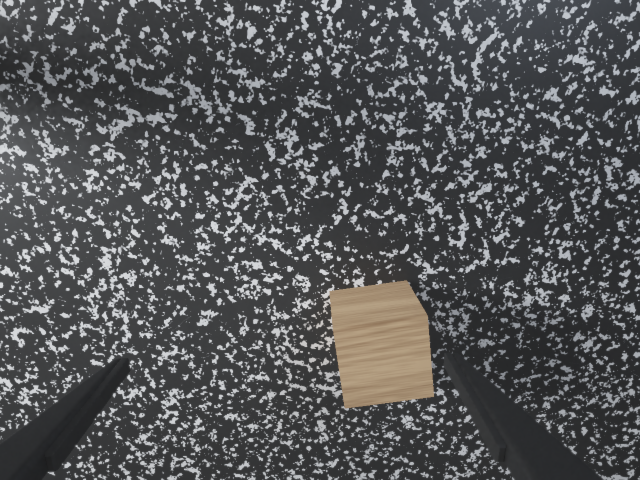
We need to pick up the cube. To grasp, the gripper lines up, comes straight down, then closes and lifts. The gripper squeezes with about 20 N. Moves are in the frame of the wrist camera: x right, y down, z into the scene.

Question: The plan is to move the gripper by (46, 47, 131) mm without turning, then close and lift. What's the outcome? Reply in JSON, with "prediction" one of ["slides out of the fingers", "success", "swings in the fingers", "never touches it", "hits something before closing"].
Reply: {"prediction": "success"}

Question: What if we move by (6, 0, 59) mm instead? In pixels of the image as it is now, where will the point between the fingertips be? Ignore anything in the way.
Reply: (310, 323)

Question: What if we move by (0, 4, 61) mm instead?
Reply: (297, 331)

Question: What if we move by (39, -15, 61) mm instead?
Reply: (382, 289)
